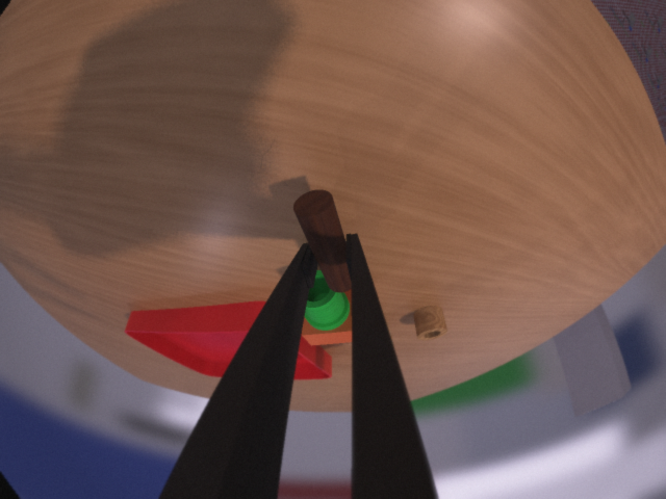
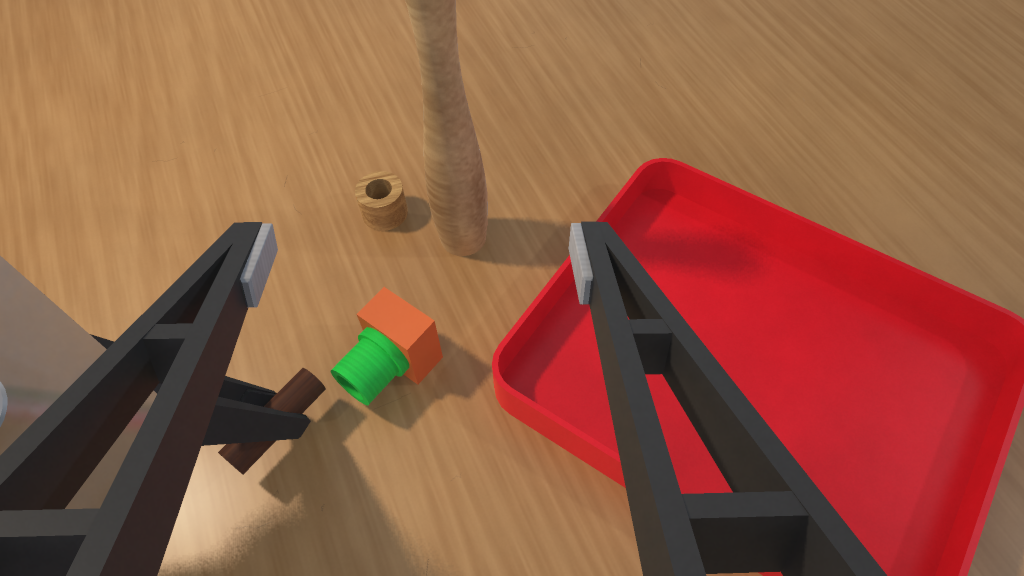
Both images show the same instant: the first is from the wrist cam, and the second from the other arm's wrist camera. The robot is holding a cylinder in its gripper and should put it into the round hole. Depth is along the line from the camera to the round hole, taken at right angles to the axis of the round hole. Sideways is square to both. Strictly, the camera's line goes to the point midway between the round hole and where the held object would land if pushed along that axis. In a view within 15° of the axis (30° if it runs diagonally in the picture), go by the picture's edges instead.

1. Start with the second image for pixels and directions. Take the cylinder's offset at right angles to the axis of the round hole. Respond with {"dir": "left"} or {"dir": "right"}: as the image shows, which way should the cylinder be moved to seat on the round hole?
{"dir": "right"}
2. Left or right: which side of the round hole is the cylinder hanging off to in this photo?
left
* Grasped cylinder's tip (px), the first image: [341, 279]
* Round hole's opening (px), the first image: [315, 288]
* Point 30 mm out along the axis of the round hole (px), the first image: [293, 248]
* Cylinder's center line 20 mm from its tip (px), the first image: [331, 251]
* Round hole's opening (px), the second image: [349, 387]
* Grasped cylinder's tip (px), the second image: [314, 378]
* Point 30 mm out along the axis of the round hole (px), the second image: [296, 443]
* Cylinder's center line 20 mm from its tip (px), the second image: [278, 414]
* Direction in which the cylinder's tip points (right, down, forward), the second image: [0.60, -0.68, 0.42]
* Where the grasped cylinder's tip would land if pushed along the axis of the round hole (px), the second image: [324, 367]
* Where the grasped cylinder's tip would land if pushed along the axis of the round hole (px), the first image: [344, 287]
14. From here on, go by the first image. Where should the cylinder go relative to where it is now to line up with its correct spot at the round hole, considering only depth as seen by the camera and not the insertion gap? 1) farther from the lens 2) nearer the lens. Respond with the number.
1
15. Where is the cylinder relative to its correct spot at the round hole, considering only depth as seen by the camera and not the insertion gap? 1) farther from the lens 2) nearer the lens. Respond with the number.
2
